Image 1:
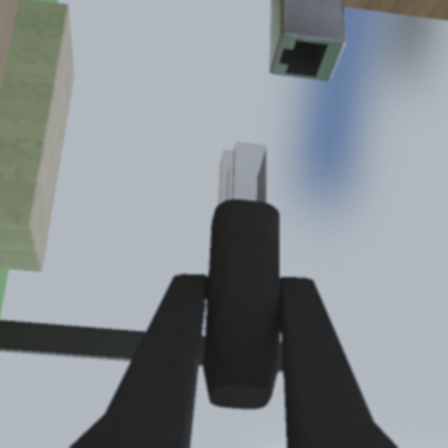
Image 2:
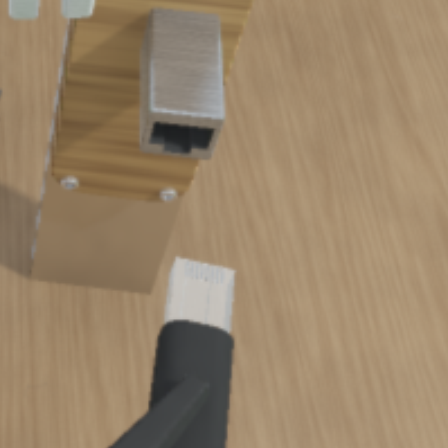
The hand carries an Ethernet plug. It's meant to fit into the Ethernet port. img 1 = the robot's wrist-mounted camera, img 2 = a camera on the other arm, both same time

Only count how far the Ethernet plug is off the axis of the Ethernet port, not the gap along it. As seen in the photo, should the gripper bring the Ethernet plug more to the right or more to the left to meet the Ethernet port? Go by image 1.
It should bring it more to the right.

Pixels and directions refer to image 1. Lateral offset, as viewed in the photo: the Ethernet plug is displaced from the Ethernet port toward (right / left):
Left

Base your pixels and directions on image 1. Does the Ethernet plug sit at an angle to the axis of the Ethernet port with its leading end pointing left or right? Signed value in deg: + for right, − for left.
-0.8

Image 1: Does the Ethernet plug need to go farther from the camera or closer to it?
Closer to the camera, by 3.9 mm.

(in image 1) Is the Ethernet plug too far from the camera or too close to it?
Too far from the camera, by 3.9 mm.

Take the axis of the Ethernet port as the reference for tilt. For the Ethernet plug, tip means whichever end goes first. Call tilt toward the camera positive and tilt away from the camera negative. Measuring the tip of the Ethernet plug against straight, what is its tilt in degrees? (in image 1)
-6.3°

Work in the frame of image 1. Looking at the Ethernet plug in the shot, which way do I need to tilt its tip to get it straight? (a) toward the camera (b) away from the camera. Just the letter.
a
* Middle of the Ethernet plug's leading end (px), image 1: (246, 158)
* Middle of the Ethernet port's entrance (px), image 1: (306, 59)
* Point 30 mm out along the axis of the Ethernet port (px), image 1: (307, 173)
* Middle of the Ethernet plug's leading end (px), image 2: (201, 271)
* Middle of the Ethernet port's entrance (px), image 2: (181, 136)
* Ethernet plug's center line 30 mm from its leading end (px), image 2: (187, 412)
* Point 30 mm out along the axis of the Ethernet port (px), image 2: (183, 261)
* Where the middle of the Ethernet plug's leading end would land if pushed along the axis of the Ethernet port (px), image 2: (199, 173)
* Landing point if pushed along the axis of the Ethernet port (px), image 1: (250, 68)

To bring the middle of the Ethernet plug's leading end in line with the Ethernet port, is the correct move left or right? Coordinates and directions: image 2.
Left

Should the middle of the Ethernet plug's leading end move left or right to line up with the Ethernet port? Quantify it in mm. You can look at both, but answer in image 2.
Left, 3.5 mm
